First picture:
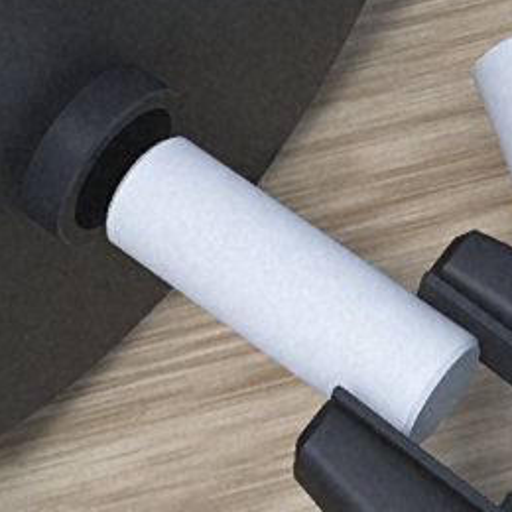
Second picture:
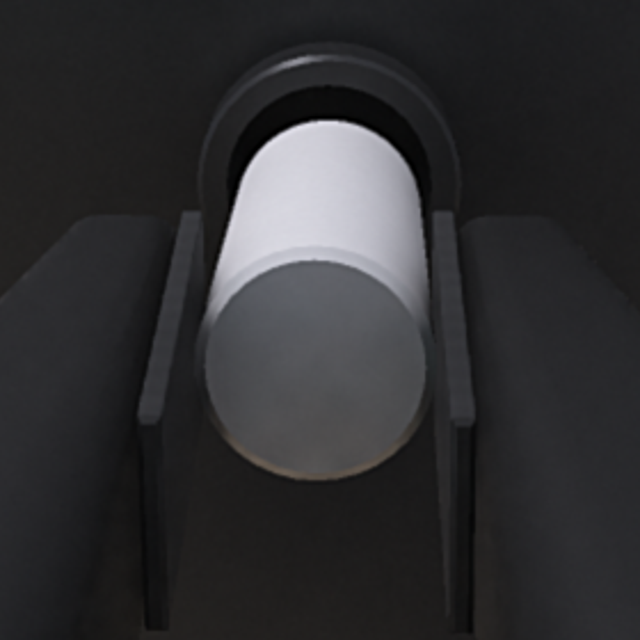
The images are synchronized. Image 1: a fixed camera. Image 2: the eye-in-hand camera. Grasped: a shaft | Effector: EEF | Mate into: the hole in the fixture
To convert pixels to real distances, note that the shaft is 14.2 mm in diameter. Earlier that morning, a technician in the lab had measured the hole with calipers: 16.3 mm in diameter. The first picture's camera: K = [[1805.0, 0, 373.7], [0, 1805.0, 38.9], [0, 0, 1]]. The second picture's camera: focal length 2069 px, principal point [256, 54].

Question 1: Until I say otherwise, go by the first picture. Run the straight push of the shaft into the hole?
No. Swing the shaft's rear end 2.5° to the far side, pivoting on its tip. Move the shaft 1 mm to the near side. Then guide it straight in.
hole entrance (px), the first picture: [124, 169]
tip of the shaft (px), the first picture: [145, 187]
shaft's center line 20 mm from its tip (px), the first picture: [283, 285]
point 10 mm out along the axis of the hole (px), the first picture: [192, 218]
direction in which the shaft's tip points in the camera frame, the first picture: [-0.79, -0.50, 0.34]
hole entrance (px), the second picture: [328, 185]
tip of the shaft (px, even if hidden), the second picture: [328, 208]
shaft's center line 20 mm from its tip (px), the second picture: [323, 273]
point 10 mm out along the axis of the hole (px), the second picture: [326, 219]
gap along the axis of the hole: 3 mm
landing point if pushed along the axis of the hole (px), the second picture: [329, 198]
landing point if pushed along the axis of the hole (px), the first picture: [125, 173]
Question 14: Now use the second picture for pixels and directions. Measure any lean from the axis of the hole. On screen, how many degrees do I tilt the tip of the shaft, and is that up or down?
2.6°, up
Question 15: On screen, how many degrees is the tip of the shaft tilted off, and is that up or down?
2.6°, down
